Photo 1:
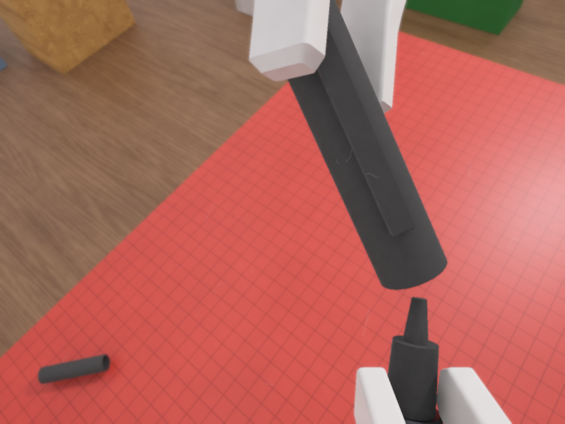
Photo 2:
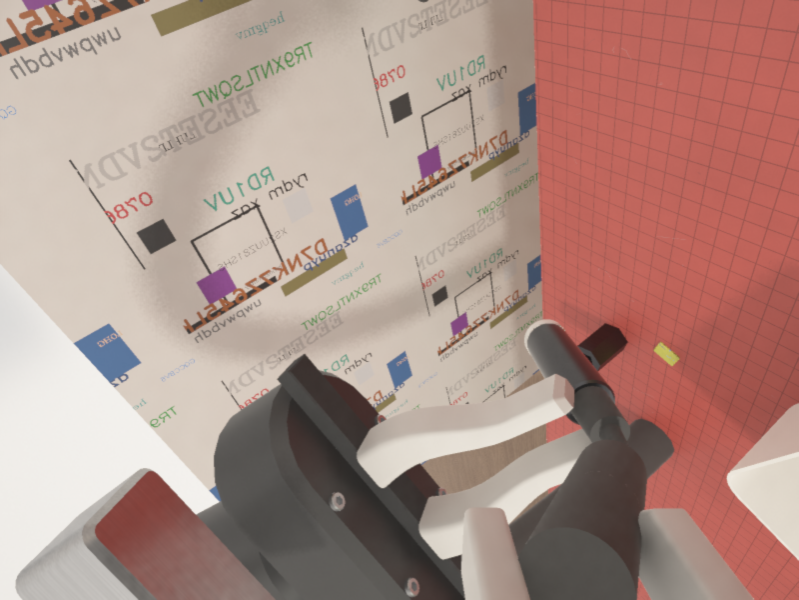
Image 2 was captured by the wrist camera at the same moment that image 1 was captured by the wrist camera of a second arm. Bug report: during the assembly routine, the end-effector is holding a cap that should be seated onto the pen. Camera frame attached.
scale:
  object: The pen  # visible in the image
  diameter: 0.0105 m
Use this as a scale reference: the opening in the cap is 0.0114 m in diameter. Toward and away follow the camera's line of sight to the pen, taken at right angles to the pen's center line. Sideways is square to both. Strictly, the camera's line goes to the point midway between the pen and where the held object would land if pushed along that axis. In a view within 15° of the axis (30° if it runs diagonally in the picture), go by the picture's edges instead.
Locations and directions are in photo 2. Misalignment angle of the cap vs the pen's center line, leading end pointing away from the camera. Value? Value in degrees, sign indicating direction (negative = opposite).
+31
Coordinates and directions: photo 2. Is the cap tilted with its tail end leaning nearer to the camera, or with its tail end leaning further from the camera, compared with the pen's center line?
Nearer
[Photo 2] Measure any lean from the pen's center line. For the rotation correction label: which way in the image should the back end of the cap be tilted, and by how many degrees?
Right, 11°
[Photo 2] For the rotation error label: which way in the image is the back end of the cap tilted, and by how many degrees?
Left, 11°
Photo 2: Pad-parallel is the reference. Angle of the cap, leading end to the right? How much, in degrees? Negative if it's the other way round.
+26
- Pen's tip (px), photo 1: [419, 298]
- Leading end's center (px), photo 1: [413, 272]
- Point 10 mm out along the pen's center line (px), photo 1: [423, 251]
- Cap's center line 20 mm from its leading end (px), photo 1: [374, 184]
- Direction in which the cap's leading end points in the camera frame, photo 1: [0.43, 0.90, 0.11]
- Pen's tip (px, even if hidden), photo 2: [626, 456]
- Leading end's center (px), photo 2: [611, 472]
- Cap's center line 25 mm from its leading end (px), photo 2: [598, 509]
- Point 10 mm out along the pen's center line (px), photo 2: [646, 485]
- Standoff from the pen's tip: 5.7 mm
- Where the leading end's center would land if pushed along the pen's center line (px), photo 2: [601, 456]
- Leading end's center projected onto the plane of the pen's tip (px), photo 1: [410, 300]
